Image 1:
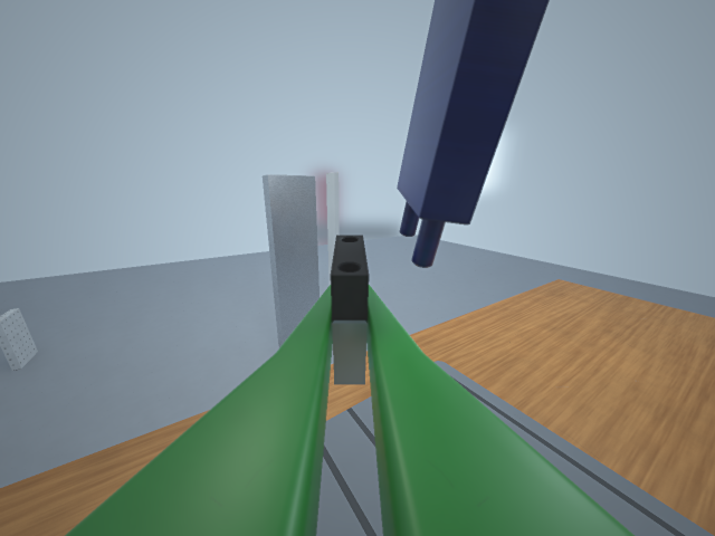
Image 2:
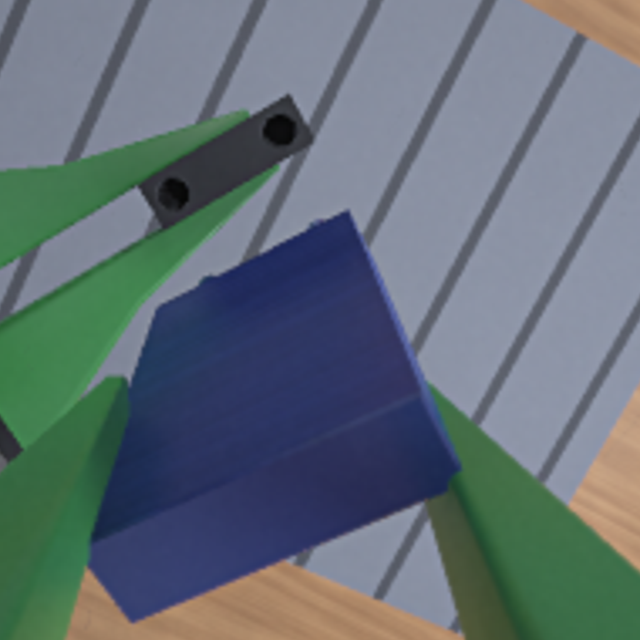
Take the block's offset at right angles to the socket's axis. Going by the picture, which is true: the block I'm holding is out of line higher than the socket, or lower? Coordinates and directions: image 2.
lower

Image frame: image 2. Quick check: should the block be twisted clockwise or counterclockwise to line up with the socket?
counterclockwise

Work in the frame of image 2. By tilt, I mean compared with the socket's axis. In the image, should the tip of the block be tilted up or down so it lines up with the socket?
down

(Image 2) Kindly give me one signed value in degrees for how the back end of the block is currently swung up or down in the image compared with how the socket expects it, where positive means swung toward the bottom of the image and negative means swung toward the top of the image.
+7°

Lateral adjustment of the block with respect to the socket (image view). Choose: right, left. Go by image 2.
Left

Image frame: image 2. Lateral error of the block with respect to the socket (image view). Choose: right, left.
Right

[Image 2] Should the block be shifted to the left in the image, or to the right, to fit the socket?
It should be shifted to the left.

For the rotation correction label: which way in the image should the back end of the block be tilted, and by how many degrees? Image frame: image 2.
Left, 2°

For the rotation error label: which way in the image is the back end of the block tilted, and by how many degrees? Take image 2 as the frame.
Right, 2°

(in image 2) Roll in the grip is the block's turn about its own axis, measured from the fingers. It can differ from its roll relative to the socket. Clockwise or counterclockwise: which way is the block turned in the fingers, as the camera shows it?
counterclockwise

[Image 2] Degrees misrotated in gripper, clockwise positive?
-28°
